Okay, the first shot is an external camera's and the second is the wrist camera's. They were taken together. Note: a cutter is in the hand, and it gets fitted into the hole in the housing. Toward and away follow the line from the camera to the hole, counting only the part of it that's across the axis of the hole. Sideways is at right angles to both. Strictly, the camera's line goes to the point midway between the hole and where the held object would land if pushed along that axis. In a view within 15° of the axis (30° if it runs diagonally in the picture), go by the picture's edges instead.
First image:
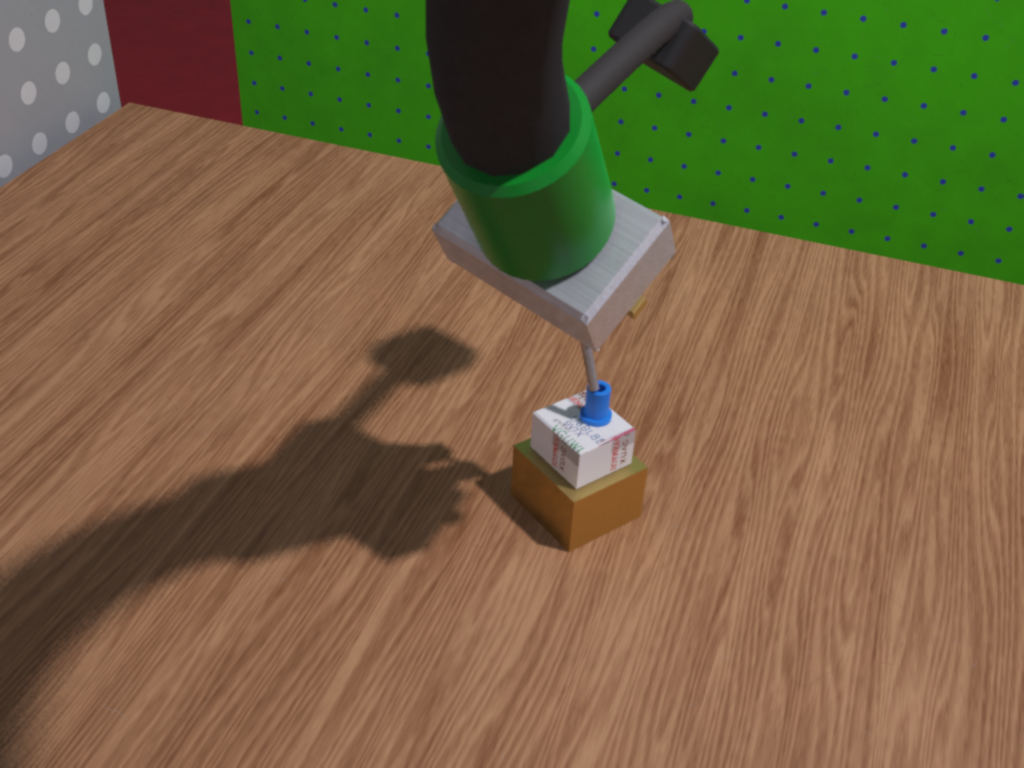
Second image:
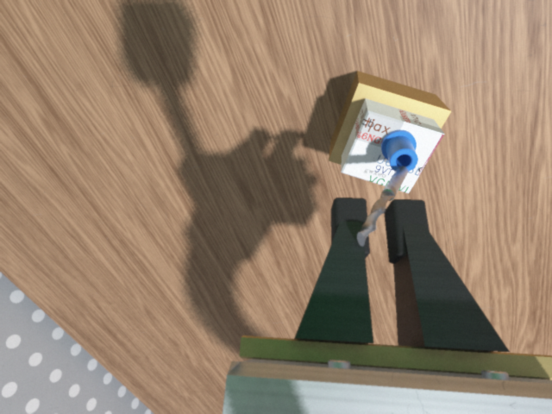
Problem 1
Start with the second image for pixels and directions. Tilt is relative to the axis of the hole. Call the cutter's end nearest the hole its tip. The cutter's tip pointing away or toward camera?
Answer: away
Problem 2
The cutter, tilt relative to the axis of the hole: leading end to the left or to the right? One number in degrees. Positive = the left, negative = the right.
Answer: -16
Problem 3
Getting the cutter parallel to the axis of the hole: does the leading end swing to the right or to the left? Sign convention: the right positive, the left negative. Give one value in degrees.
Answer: -16
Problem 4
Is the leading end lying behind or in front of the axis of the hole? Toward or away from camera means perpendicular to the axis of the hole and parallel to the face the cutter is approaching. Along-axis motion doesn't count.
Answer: behind
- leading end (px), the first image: (594, 389)
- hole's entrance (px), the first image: (599, 387)
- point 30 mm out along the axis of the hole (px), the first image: (604, 336)
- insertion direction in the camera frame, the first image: [-0.04, 0.79, 0.61]
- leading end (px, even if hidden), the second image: (402, 171)
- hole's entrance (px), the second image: (403, 161)
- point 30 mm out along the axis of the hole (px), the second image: (416, 196)
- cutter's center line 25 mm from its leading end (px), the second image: (388, 193)
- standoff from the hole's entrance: 0.9 mm
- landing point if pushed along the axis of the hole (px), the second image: (402, 170)
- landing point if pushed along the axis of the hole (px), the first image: (594, 391)
